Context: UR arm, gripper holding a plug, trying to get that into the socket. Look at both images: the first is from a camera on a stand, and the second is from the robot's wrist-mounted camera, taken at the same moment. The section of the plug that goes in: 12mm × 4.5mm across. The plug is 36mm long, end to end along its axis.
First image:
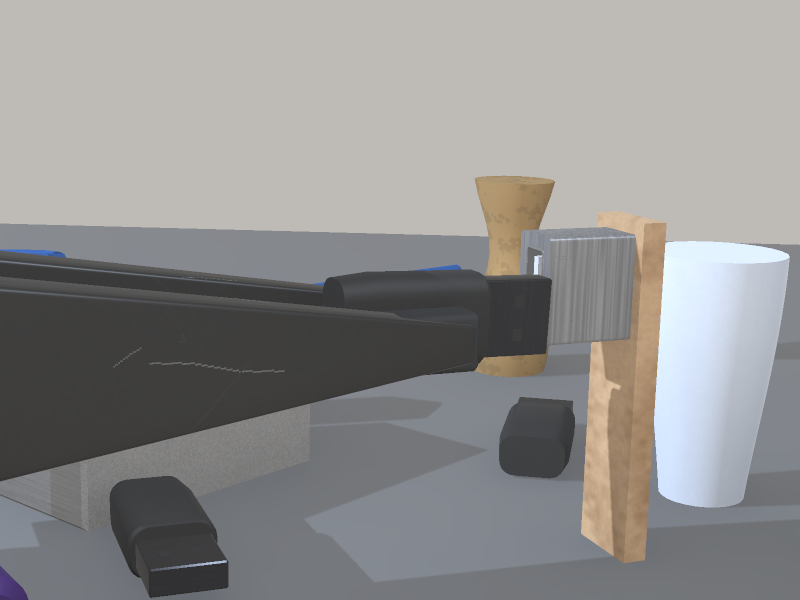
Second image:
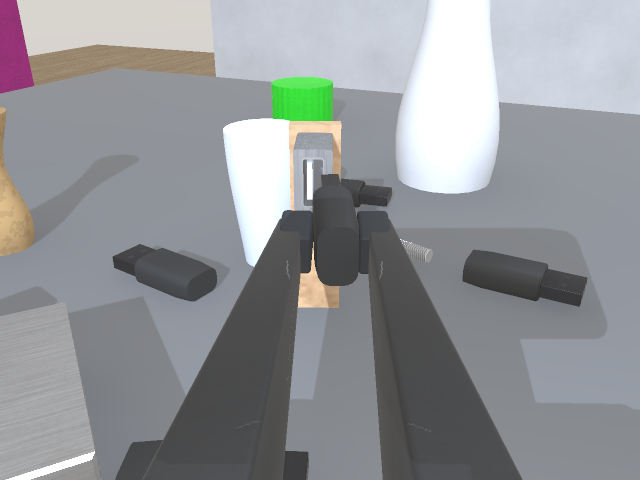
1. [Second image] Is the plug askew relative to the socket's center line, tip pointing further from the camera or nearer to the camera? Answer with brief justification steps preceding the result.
If it were straight, the plug would be seen about 21° from end-on
It's seen about 20° from end-on
Its back end leans 21 - 20 = 1° nearer to the camera, so its tip points further from the camera
So: further
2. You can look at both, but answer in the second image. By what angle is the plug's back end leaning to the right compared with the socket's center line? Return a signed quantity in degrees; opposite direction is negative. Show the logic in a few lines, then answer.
Tip at [329, 196]
30 mm back along its center line: [336, 245]
If it were straight, that would be at [328, 249]
The difference has a component of 7.8 px to the right
At about 4.85 px/mm, that's 7.8 / 4.85 = 1.6 mm
Its back end leans asin(1.6 / 30) = 3° that way, so its tip points to the left
So: 3
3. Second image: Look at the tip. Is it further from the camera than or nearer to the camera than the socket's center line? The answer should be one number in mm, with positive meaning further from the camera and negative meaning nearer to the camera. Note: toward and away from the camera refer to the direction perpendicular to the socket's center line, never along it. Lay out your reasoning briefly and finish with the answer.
The second image: tip at [329, 196], socket at [313, 183]
The first image: tip at [542, 314], socket at [533, 287]
Let g be the gap along the axis, d the offset away from the second image's camera, and s the offset to the right in the second image
s ≈ 4.4 mm
In the second image it looks 3.0 mm out along the axis: 0.34 g + 0.94 d - 0.04 s = 3.0
In the first image it looks -1.2 mm out along the axis: 0.88 g + 0.13 d - 0.45 s = -1.2
Solving: g = 0.4 mm, d = 3.2 mm
So: 3.2
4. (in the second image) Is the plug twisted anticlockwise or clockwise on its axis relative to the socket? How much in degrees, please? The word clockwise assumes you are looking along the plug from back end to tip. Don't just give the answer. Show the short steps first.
Across its tip, its midline runs from [320, 196] to [338, 196]
Matched to the socket, that would run from [320, 196] to [338, 196]
So it's rolled about 0°
So: 0°
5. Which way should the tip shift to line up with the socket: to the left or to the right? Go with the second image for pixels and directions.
left
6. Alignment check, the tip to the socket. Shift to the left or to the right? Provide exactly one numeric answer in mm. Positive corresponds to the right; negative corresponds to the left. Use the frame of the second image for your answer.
-4.4
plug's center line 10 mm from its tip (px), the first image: [487, 316]
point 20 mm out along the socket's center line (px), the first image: [418, 293]
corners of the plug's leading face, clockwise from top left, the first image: [537, 273], [553, 278], [547, 354], [532, 348]
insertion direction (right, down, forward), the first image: [0.92, -0.05, 0.38]
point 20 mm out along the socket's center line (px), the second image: [309, 214]
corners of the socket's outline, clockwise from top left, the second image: [303, 159], [322, 159], [322, 206], [303, 205]
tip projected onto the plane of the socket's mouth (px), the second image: [329, 196]
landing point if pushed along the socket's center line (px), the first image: [545, 313]
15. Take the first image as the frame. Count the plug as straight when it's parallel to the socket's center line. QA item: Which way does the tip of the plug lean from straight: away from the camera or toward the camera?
The tip leans 4° away from the camera.
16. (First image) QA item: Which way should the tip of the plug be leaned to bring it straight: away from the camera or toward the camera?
The tip should be leaned 4° toward the camera.
